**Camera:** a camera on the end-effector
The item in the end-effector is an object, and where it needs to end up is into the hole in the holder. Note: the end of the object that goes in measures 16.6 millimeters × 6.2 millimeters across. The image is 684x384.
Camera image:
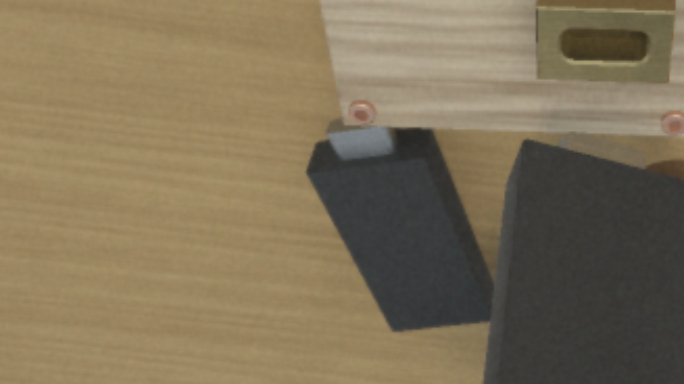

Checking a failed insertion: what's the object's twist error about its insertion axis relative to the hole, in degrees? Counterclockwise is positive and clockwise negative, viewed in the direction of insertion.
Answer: -17°
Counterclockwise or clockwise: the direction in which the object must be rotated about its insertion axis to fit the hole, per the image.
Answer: counterclockwise
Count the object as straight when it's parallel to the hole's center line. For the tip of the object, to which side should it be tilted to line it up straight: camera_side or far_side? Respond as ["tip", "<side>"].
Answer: ["tip", "far_side"]
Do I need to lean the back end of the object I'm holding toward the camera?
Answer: Yes.
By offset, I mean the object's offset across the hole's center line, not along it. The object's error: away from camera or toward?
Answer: Away from the camera.
